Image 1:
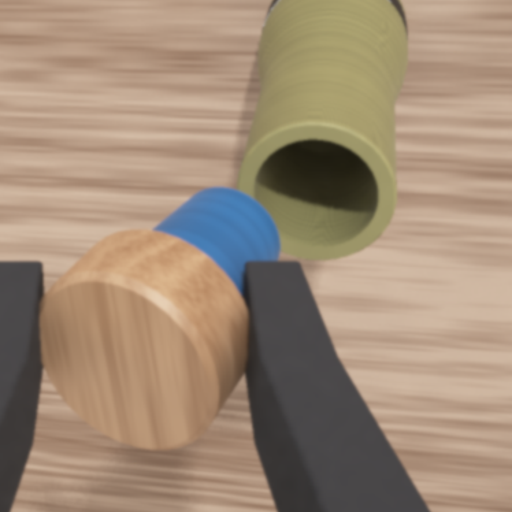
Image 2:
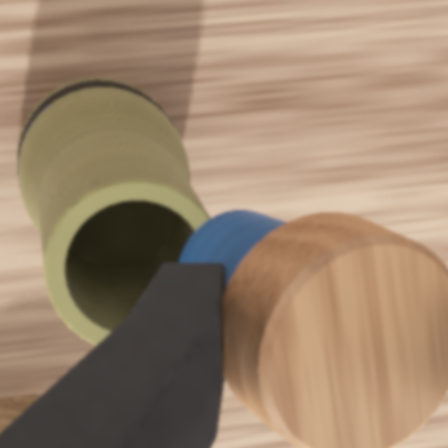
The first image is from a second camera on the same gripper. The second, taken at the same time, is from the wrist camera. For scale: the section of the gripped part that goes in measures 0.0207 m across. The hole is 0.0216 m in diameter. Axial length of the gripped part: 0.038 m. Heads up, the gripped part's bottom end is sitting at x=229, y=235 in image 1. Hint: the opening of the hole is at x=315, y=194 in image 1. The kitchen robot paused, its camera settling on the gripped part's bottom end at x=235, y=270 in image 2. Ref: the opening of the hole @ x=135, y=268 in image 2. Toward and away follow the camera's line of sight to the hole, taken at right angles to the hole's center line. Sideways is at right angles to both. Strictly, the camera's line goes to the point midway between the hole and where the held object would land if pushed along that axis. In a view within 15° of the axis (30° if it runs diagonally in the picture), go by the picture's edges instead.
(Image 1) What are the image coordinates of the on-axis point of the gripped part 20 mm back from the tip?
x=177, y=298
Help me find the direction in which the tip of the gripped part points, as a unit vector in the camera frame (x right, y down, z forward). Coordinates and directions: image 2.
[-0.45, -0.30, 0.84]
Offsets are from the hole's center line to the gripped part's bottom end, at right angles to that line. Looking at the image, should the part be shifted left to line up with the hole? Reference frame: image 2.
Yes
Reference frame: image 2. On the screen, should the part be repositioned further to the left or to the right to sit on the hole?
It should be repositioned further to the left.
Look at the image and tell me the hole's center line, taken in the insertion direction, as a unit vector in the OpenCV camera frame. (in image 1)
[0.21, -0.42, 0.88]
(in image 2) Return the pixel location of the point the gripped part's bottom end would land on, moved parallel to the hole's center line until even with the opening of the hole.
x=222, y=247
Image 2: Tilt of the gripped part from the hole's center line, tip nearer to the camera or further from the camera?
nearer
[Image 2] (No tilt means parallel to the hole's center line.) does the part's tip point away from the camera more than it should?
no
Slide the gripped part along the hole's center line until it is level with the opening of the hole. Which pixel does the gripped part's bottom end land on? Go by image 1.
x=238, y=199
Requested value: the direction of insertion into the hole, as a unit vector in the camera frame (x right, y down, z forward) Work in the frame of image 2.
[-0.19, -0.32, 0.93]
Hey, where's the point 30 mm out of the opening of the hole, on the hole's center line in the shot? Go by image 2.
x=157, y=333
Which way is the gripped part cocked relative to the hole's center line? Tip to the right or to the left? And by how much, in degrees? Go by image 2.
14° left
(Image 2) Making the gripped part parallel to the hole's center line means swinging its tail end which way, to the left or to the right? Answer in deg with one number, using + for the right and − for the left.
-14
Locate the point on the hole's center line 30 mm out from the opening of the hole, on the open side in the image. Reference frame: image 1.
x=303, y=293
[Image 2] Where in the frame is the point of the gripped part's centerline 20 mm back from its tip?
x=299, y=310
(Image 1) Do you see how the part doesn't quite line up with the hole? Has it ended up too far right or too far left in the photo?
It's ended up too far left.
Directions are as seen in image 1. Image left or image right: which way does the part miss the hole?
Image left
